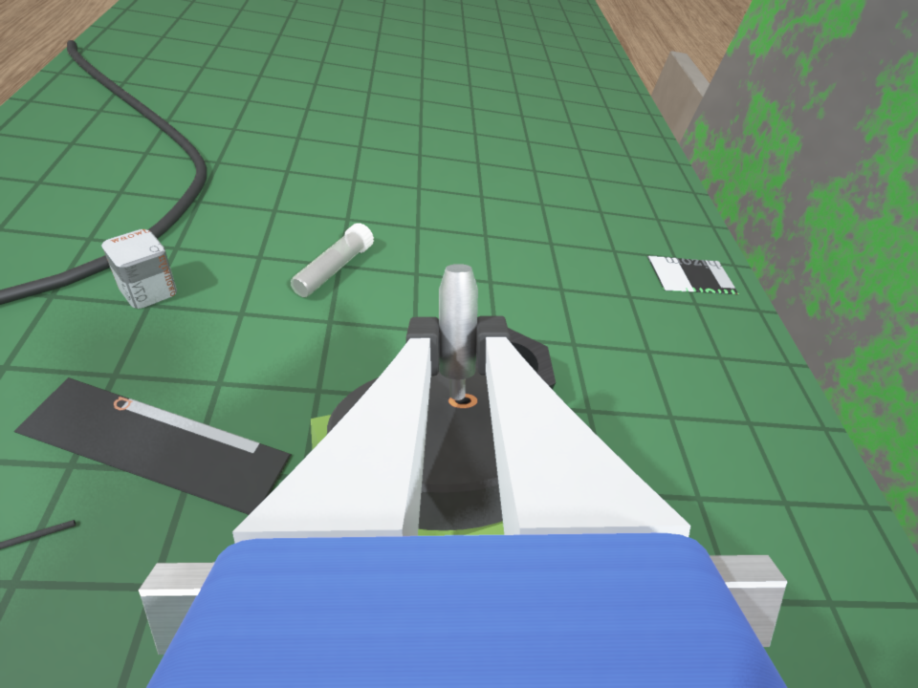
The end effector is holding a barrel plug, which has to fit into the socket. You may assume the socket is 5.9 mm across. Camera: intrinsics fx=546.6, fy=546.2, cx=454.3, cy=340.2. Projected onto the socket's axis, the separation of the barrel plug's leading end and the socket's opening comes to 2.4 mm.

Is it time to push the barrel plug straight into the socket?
No. Tilt the barrel plug's rear end 5° away from the camera, pivoting on its tip. Shift the barrel plug 2.0 mm right and 1.8 mm away from the camera. Then slide it straight in.
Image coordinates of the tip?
(457, 397)
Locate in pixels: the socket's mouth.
(463, 400)
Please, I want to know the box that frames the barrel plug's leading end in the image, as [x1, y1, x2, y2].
[451, 394, 462, 400]
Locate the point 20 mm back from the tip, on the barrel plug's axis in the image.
(457, 346)
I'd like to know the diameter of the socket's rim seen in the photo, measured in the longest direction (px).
17
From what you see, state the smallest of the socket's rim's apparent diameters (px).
8
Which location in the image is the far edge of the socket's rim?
(463, 396)
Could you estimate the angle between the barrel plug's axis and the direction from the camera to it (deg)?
56
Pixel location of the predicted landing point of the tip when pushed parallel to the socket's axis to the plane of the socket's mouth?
(457, 403)
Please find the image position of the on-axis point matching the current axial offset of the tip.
(463, 394)
